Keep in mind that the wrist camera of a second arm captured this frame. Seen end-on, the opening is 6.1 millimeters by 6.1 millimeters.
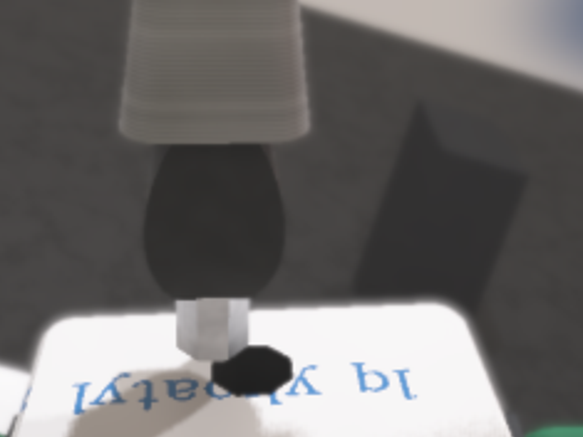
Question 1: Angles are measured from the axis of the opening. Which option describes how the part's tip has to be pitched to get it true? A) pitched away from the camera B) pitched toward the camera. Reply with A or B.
B
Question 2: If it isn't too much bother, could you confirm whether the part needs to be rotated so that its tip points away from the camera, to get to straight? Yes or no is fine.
No
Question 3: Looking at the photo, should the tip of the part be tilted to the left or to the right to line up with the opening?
To the right.
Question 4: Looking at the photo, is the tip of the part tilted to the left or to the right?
To the left.
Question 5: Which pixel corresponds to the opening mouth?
[252, 369]
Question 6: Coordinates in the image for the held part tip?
[212, 338]
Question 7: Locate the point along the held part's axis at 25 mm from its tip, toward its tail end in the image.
[216, 18]
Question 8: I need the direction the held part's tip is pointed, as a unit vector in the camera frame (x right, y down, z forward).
[-0.03, 0.96, 0.28]
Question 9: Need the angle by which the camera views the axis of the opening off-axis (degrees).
54.6°
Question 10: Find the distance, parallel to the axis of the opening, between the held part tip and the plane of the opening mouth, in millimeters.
3 mm
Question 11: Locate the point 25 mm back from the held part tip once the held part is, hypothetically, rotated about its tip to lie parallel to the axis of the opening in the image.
[204, 13]
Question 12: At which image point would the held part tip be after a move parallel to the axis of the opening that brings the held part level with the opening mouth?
[212, 372]
